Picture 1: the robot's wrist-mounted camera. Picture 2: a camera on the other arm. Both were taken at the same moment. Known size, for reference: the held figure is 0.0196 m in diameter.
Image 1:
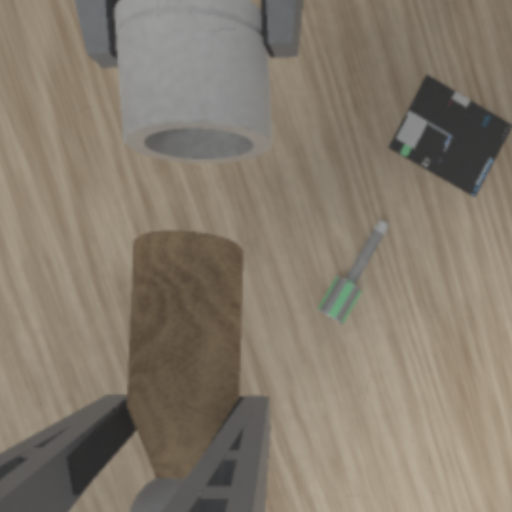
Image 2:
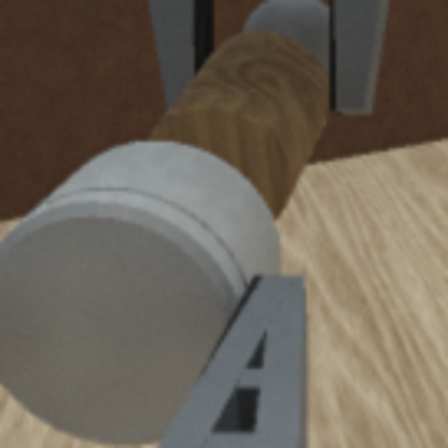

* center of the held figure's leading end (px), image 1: (189, 245)
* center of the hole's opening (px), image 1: (199, 144)
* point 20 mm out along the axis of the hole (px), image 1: (205, 252)
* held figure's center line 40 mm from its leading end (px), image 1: (182, 463)
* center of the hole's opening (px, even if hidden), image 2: (167, 251)
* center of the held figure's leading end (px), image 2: (217, 174)
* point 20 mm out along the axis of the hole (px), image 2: (206, 199)
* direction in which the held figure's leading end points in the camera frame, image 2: [-0.05, 0.50, -0.87]
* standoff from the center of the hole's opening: 19 mm
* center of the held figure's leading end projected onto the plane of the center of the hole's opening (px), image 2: (181, 222)
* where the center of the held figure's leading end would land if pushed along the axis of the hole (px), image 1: (183, 139)

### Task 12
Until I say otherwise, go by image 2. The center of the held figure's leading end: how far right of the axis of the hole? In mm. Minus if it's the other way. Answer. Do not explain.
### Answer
+2

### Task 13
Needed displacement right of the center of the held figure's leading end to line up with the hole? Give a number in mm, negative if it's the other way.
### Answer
-2

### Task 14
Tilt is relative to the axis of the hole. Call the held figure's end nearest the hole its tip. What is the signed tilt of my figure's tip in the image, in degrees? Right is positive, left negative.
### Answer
-3°

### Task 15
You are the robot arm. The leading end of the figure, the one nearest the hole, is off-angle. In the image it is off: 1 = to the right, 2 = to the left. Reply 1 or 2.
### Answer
2

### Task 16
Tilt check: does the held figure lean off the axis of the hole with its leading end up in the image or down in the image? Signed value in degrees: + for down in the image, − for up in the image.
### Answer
+8

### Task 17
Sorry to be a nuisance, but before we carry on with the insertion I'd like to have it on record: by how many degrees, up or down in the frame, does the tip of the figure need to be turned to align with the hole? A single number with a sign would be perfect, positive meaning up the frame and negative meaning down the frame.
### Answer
+8°

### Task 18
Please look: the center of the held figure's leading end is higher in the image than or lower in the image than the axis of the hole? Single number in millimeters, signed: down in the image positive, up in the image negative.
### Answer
-4

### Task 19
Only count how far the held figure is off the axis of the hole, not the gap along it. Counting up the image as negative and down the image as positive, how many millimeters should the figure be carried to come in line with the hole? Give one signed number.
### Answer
+4 mm

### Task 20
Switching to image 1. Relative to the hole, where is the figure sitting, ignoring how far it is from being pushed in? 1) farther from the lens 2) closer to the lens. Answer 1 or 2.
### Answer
2

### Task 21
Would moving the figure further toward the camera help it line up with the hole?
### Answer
No
